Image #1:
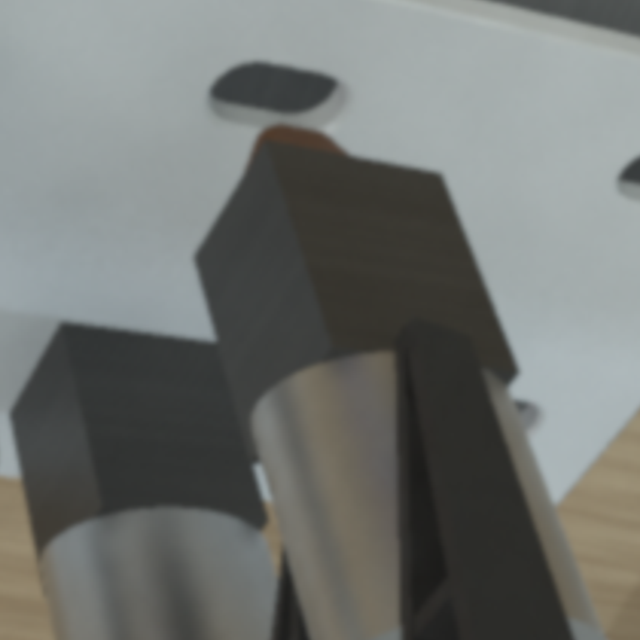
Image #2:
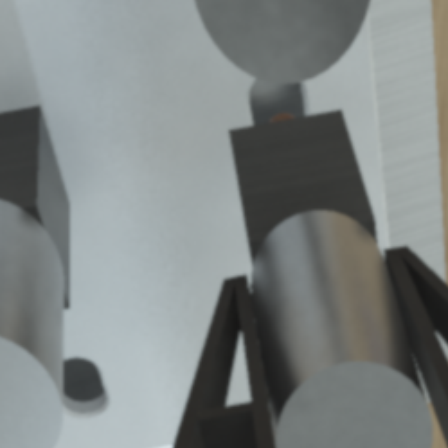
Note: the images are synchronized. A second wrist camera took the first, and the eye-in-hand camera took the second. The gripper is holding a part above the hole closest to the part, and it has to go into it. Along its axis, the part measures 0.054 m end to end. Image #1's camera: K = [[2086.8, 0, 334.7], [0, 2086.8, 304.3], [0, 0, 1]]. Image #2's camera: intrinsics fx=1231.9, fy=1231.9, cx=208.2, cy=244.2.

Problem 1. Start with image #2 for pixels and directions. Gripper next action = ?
It's lined up and straight, so push it straight in.

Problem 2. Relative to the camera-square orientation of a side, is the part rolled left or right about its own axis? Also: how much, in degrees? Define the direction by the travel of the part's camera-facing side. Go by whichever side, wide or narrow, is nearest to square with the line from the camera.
3.7° right
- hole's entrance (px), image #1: (279, 103)
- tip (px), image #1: (293, 143)
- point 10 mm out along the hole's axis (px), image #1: (306, 183)
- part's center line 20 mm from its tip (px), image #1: (351, 316)
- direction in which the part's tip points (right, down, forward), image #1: [-0.25, -0.75, 0.62]
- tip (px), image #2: (284, 136)
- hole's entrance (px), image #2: (278, 114)
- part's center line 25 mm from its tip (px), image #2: (312, 256)
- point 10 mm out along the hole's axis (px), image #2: (289, 157)
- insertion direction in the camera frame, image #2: [-0.09, -0.63, 0.77]
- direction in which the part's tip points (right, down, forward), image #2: [-0.08, -0.63, 0.77]
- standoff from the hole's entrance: 0.0052 m
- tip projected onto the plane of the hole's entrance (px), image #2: (279, 114)
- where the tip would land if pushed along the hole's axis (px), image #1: (279, 102)
